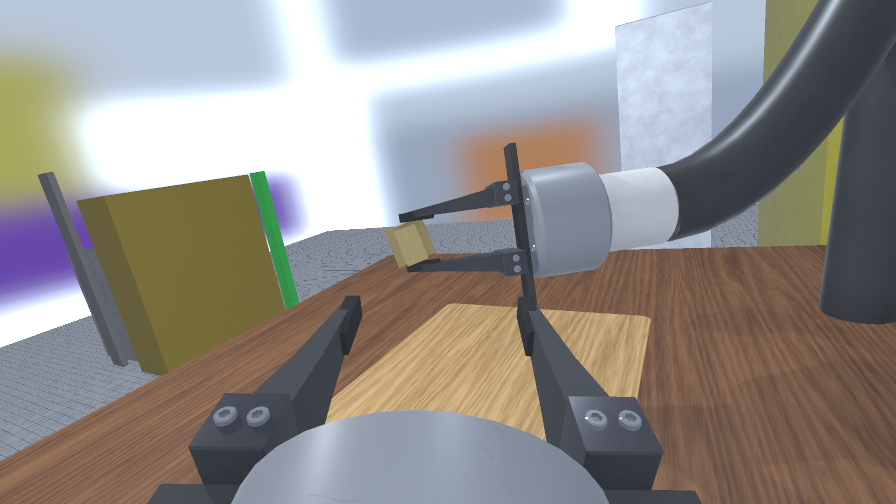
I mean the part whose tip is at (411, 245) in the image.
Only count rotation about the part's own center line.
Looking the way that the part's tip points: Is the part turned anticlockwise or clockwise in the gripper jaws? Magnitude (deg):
clockwise, 14°
